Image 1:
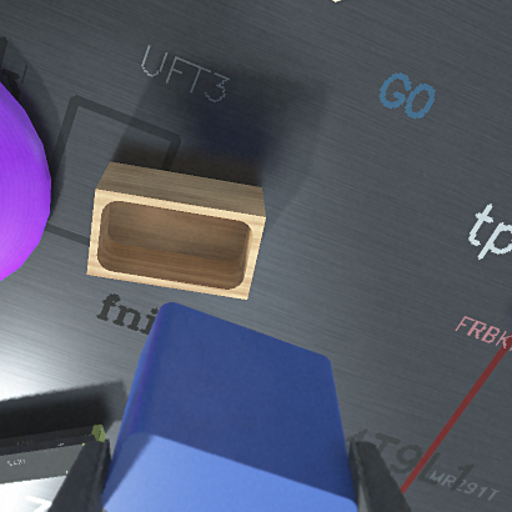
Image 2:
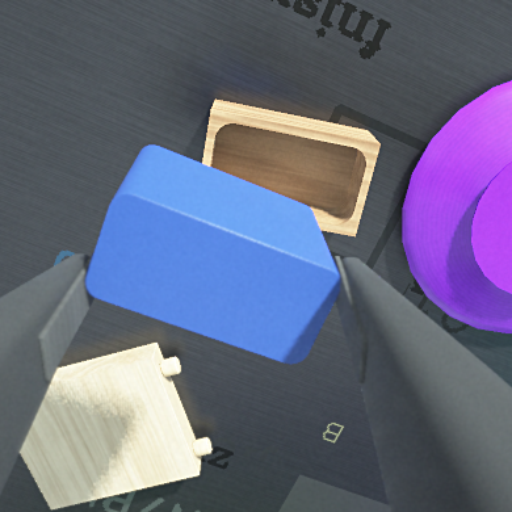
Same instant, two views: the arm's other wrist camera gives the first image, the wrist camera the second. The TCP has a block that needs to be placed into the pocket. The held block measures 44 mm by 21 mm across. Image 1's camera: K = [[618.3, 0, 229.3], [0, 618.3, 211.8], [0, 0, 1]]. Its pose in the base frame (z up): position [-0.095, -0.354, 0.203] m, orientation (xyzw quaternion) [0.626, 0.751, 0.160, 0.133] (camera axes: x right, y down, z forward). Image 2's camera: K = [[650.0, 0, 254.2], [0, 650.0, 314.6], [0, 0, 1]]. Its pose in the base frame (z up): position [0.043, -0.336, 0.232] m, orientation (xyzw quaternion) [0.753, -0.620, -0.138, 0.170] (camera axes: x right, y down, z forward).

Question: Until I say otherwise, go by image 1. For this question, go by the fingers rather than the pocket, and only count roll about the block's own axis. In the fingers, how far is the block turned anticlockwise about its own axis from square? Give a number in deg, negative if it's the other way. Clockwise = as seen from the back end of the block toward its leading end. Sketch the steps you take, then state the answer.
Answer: Across its leading end, its midline runs from (149, 332) to (317, 391)
Square in the fingers, that would run from (144, 360) to (326, 364)
So it's rolled about 22° clockwise
=> -22

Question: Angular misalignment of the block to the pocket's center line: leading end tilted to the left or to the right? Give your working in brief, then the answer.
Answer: Leading end at (234, 362)
30 mm back along its center line: (230, 457)
If it were straight, that would be at (236, 458)
The difference has a component of 5.6 px to the left
At about 5.03 px/mm, that's 5.6 / 5.03 = 1.1 mm
Its back end leans asin(1.1 / 30) = 2° that way, so its leading end points to the right
=> right

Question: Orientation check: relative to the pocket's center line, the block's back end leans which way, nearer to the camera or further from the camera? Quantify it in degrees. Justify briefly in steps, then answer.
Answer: Leading end at (234, 362)
30 mm back along its center line: (230, 457)
If it were straight, that would be at (236, 458)
The difference has a component of 0.5 px nearer to the camera
At about 3.8 px/mm, that's 0.5 / 3.8 = 0.1 mm
Its back end leans asin(0.1 / 30) = 0° that way
=> 0°

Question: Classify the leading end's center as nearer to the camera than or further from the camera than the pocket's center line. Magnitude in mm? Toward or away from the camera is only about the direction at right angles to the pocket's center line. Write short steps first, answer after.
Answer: Image 1: leading end at (234, 362), pocket at (174, 246)
Image 2: leading end at (217, 216), pocket at (286, 175)
Let g be the gap along the axis, d the offset away from image 1's camera, and s the offset to the right in image 1
s ≈ 19.3 mm
In image 1 it looks 25.2 mm out along the axis: 0.46 g + 0.88 d - 0.09 s = 25.2
In image 2 it looks 6.0 mm out along the axis: 0.23 g - 0.92 d - 0.3 s = 6.0
Solving: g = 56.2 mm, d = 1.2 mm
=> further, 1.2 mm

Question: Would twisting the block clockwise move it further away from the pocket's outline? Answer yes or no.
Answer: Yes

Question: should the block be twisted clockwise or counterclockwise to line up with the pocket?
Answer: counterclockwise
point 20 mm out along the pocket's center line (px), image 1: (168, 277)
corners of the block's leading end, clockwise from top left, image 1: (163, 298), (336, 359), (300, 422), (135, 365)
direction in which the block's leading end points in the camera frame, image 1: [0.04, -0.40, 0.92]
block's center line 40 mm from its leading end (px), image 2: (214, 281)
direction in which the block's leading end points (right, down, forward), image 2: [-0.04, -0.43, 0.90]
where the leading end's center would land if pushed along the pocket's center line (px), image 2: (226, 165)
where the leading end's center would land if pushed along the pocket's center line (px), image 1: (233, 254)

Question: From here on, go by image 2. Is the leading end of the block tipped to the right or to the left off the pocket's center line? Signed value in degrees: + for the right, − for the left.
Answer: -2

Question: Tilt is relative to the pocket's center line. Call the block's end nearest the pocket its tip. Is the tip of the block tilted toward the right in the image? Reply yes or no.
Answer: no
